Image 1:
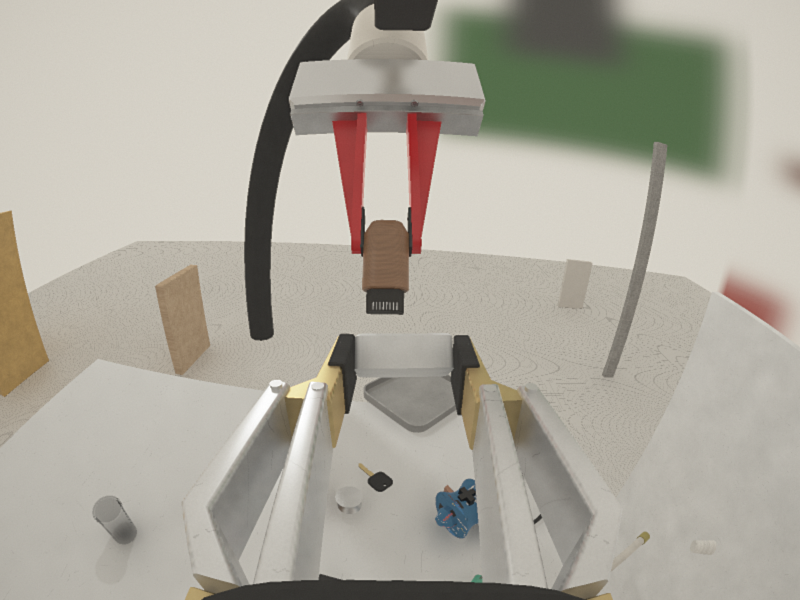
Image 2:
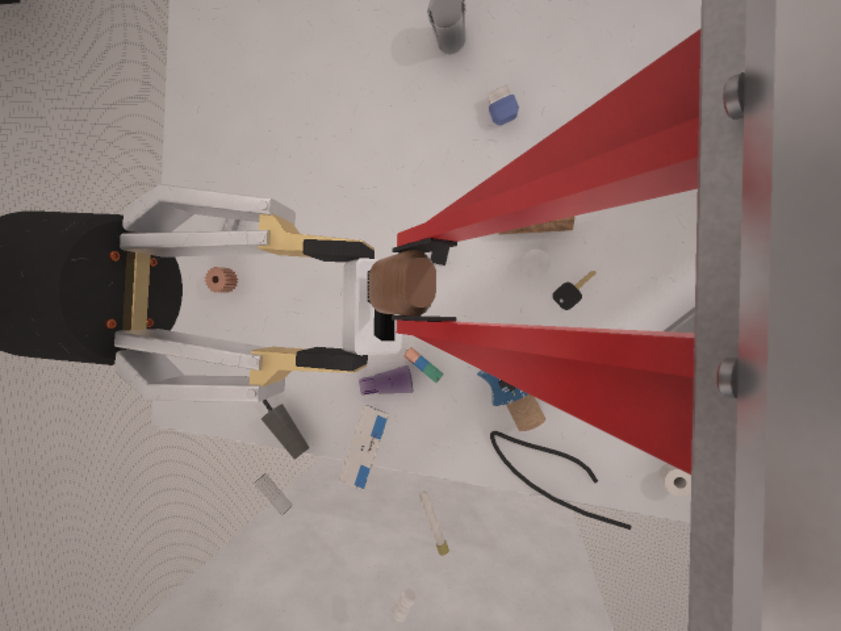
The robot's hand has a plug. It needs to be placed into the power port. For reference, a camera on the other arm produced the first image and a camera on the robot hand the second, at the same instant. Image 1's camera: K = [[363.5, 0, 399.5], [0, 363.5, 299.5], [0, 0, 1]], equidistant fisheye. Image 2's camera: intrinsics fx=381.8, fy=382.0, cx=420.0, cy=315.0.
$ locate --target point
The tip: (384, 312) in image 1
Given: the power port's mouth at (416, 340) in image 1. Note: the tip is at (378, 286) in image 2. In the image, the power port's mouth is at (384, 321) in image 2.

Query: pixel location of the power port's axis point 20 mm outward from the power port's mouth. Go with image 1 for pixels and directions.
(415, 302)

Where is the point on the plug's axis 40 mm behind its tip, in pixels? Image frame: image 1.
(386, 234)

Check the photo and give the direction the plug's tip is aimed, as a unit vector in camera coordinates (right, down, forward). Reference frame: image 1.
[-0.01, 0.98, -0.21]

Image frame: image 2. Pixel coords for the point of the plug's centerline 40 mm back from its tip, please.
(414, 283)

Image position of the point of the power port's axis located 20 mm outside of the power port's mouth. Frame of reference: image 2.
(406, 322)

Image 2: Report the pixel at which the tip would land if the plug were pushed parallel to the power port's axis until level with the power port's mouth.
(367, 288)

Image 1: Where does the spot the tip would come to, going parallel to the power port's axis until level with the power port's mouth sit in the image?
(385, 336)

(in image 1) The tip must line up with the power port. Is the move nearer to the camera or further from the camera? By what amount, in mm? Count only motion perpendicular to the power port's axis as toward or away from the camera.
further, 10 mm

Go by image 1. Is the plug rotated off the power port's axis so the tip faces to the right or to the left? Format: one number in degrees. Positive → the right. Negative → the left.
-2

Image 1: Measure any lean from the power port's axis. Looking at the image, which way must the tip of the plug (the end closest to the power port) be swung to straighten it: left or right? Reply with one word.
right

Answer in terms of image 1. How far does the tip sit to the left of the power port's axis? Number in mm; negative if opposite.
15

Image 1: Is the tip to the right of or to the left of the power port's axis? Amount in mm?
left, 15 mm

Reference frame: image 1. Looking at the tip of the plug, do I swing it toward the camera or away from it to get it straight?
Toward

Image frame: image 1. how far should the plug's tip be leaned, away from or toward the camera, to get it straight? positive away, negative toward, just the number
-9°

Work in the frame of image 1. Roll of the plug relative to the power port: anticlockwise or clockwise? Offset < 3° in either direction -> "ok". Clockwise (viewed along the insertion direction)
ok

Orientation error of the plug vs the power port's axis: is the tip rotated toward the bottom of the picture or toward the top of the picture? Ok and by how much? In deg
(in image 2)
up, 1°

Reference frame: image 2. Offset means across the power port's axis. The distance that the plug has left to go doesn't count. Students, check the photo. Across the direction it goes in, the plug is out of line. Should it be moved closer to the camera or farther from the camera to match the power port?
Farther
